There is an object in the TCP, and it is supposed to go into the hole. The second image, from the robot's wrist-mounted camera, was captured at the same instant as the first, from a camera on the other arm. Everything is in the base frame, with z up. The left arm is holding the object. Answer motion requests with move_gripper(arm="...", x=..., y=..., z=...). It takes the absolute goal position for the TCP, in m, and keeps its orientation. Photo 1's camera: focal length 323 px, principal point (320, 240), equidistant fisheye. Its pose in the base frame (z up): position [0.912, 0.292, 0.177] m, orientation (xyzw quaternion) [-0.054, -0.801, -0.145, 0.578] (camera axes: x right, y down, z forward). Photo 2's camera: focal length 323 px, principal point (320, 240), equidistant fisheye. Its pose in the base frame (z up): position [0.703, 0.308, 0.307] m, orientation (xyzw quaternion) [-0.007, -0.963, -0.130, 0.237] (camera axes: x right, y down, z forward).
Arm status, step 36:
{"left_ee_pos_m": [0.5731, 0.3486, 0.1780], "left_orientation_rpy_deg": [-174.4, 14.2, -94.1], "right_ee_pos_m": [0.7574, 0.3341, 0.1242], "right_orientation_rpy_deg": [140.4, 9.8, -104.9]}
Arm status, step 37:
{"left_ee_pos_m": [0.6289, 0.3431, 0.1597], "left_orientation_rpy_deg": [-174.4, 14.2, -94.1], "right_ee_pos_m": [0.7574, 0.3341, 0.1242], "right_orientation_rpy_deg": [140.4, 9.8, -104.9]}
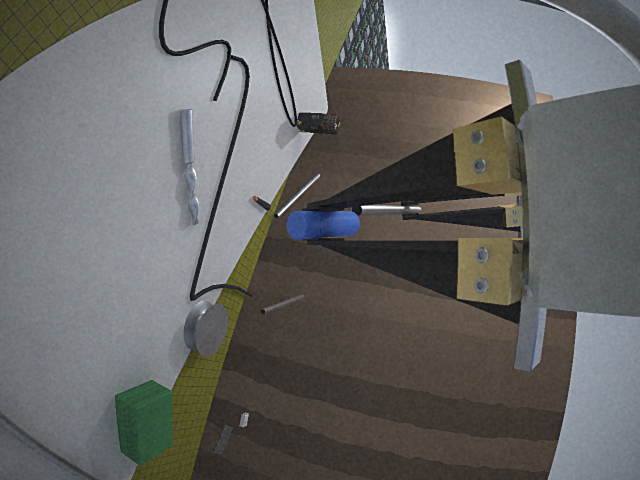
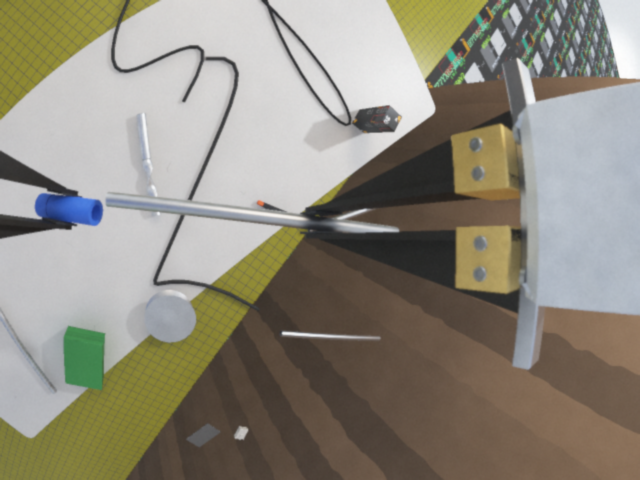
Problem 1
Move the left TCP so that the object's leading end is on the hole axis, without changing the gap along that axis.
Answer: move_gripper(arm="left", x=0.6303, y=0.3503, z=0.1610)
